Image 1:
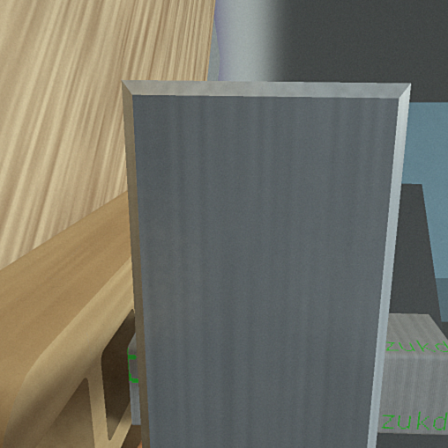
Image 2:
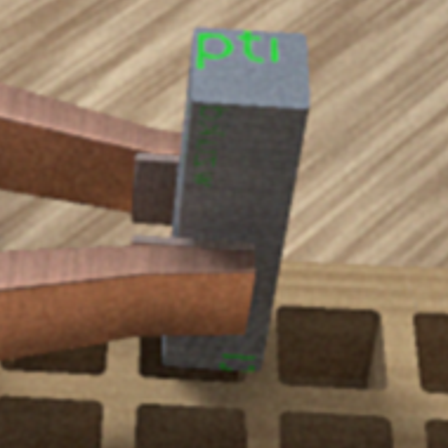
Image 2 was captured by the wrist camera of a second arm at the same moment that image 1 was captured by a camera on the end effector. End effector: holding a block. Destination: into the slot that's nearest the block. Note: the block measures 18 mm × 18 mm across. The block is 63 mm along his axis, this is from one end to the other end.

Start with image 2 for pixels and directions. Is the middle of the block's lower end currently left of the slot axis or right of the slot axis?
right

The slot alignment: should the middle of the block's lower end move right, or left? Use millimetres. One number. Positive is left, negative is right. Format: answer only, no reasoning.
3.5

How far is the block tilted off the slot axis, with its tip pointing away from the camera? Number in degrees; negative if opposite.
1

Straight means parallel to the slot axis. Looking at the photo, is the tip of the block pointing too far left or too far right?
It's pointing too far left.

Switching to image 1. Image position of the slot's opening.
x=122, y=370

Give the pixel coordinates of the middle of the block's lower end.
x=141, y=362

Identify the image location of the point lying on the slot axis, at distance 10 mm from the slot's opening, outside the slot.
x=169, y=372

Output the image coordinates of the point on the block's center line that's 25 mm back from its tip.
x=257, y=365

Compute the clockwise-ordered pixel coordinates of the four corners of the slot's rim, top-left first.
x=133, y=305, x=139, y=382, x=108, y=445, x=100, y=354

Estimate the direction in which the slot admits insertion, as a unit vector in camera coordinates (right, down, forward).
[-1.00, -0.02, 0.06]

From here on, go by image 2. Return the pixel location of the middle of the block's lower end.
x=212, y=330

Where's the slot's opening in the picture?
x=192, y=339

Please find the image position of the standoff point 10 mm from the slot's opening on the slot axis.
x=195, y=303

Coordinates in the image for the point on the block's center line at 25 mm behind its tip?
x=225, y=237

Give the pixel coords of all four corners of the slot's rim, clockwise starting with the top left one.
x=141, y=298, x=245, y=303, x=246, y=383, x=137, y=378

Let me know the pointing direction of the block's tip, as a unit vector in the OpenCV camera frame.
[-0.01, 0.69, 0.72]

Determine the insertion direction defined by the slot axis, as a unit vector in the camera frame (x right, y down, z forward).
[0.03, 0.70, 0.71]

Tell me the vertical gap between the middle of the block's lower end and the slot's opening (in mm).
3.1

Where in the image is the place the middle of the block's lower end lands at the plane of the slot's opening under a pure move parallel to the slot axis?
x=211, y=341

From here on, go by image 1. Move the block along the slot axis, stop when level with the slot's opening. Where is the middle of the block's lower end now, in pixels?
x=127, y=361

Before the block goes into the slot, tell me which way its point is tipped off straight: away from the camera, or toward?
Toward

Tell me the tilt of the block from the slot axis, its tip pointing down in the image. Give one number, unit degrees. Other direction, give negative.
0
